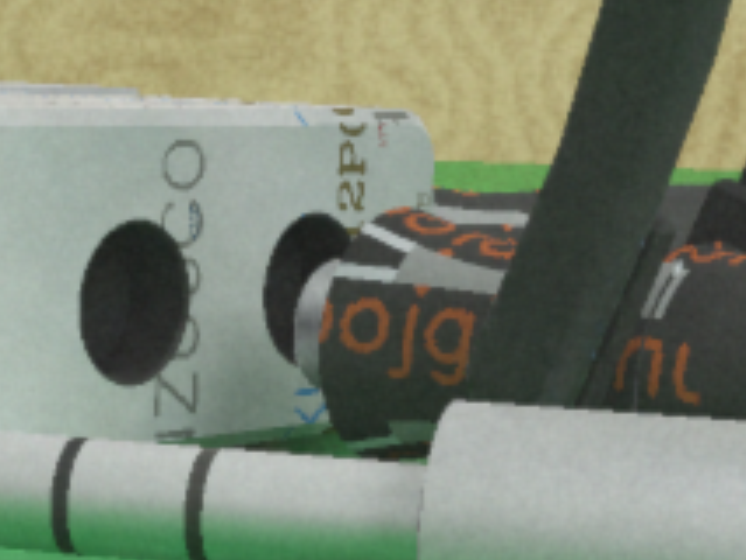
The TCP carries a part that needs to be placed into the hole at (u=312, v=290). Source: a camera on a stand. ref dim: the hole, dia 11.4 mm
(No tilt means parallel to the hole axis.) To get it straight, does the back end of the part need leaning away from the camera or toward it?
Toward the camera
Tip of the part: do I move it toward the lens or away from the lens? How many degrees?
Away from the lens, 1.6°
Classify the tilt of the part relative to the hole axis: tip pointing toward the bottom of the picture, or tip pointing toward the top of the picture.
Up
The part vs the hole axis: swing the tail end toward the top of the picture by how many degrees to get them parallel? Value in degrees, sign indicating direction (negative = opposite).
1.6
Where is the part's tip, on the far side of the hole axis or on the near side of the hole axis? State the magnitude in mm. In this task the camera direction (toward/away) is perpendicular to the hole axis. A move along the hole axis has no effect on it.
Near side, 9.0 mm
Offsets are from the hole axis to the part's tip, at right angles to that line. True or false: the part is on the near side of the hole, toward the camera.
True
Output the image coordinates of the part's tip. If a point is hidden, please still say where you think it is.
(332, 325)
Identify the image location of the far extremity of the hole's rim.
(357, 295)
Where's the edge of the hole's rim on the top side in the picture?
(320, 217)
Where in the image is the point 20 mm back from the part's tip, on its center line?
(567, 360)
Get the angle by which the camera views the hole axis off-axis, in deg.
52.0°
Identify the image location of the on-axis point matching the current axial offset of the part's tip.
(409, 300)
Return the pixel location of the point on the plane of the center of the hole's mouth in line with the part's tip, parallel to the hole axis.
(235, 314)
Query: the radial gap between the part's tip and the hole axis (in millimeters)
9.4 mm
